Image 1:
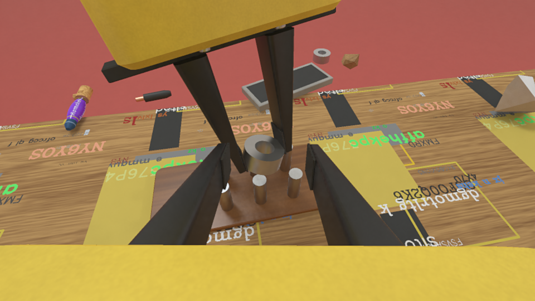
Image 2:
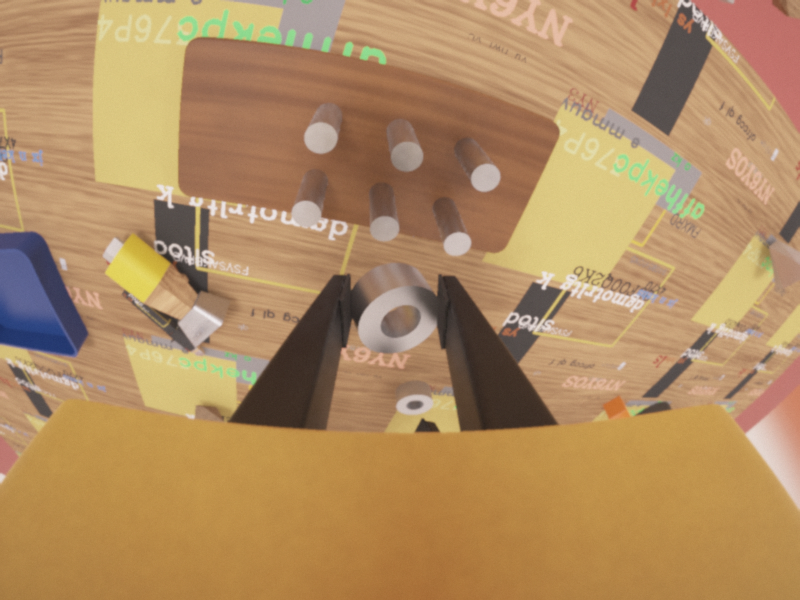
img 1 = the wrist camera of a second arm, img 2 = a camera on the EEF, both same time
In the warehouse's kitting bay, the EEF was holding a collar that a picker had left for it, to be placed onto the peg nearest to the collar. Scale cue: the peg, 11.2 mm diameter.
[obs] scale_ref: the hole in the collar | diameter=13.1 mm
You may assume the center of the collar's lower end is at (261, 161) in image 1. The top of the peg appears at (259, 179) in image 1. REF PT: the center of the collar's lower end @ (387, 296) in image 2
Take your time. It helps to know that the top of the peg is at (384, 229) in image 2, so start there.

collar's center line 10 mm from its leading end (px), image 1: (263, 150)
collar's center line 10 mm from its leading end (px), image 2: (397, 316)
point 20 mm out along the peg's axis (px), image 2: (387, 258)
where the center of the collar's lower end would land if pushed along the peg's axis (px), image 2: (383, 243)
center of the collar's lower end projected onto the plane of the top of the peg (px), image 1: (262, 186)

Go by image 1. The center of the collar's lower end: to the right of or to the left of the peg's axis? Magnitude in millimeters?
right, 2 mm

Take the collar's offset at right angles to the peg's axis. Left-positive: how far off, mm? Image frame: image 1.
-2 mm

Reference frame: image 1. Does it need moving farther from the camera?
Yes.

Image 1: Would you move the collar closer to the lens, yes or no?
No

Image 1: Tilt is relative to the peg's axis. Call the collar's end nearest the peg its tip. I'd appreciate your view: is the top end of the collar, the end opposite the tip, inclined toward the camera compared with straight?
No

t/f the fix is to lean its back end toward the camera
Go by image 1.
true

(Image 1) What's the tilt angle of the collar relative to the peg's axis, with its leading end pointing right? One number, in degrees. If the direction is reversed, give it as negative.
-13

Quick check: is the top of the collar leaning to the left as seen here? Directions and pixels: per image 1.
No.

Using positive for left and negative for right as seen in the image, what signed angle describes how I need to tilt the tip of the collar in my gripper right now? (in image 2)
-15°

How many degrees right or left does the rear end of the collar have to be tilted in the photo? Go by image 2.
15° left.

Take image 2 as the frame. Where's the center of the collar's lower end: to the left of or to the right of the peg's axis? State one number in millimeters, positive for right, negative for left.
-1

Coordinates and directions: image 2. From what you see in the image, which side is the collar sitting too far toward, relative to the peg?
The left
